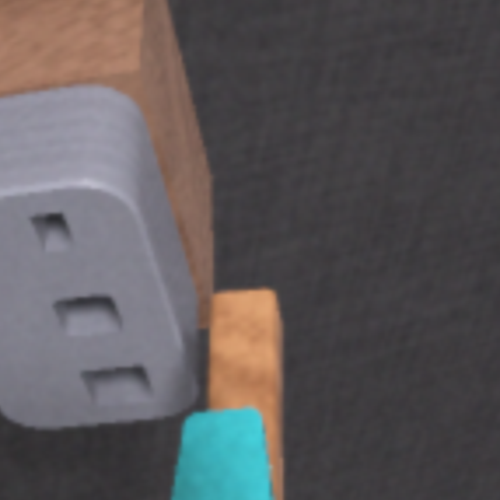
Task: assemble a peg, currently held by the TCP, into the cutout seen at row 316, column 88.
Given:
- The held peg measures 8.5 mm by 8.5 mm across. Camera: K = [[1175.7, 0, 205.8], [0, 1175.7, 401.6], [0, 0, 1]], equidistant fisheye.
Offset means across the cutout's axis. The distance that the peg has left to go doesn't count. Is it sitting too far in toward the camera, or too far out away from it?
Too far in toward the camera
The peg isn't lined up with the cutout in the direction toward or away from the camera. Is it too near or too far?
Too near
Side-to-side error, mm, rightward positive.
21.7 mm
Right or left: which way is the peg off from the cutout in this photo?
It's off to the right.
